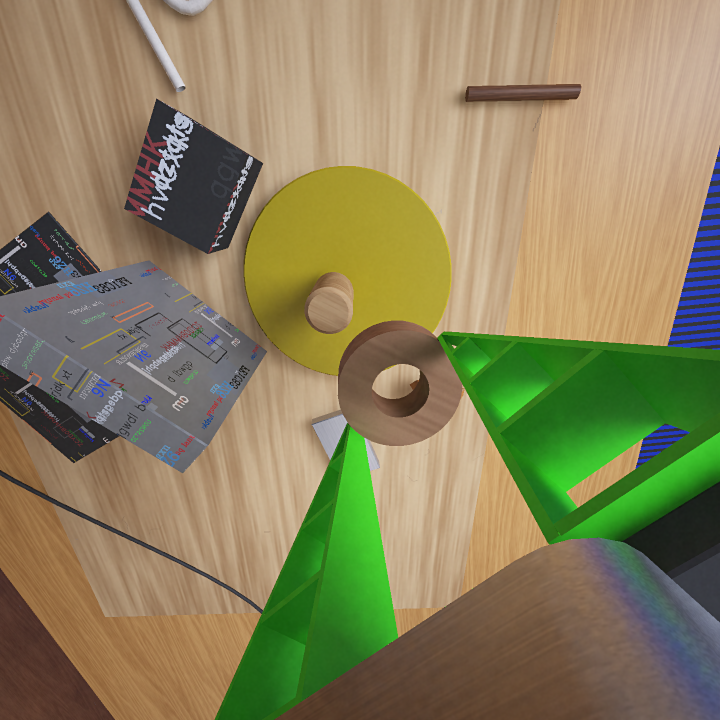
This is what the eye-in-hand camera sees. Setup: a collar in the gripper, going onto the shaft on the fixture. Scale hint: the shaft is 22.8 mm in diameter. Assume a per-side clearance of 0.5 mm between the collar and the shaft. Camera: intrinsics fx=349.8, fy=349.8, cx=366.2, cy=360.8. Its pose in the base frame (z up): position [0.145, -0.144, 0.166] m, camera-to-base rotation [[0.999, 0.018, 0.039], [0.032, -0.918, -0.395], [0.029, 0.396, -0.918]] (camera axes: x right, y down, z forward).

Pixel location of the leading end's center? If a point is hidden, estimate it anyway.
(394, 375)

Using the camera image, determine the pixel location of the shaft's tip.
(328, 312)

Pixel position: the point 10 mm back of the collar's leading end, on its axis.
(397, 383)

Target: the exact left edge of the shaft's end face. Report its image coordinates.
(308, 313)

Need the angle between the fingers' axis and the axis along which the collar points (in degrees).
5 degrees

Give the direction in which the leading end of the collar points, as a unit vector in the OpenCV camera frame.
[-0.07, -0.32, 0.95]

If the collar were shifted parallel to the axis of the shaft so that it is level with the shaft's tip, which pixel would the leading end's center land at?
(391, 362)

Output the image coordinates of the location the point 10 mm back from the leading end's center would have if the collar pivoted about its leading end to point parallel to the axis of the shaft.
(396, 385)

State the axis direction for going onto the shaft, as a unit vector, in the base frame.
[0.00, 0.00, -1.00]

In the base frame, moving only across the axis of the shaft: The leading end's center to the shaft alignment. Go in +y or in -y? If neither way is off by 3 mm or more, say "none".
+y

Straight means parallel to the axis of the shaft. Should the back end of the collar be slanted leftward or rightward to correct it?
It should be slanted leftward.

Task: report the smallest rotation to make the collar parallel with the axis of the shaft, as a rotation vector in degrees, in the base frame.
[5, -2, 0]

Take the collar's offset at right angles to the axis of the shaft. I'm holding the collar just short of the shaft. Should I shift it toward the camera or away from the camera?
I should shift it toward the camera.

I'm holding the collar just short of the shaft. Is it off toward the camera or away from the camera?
It's off away from the camera.

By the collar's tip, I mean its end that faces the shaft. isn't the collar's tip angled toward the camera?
no

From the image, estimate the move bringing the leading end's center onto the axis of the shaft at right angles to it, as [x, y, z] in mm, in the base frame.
[-30.8, 25.0, 0.0]
